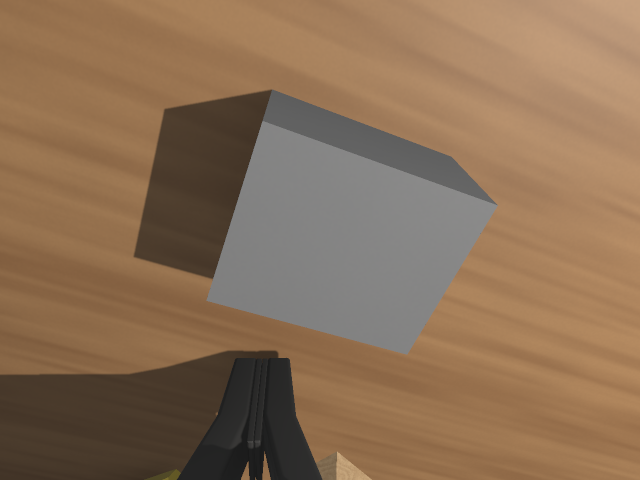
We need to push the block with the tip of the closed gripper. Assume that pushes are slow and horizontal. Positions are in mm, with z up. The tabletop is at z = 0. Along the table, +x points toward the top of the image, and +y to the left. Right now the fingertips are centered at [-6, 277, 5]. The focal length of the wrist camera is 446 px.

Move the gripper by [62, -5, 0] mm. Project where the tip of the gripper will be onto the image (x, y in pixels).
[267, 179]

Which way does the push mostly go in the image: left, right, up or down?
up

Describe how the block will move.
It slides, and turns clockwise by about 35° (seen from above).
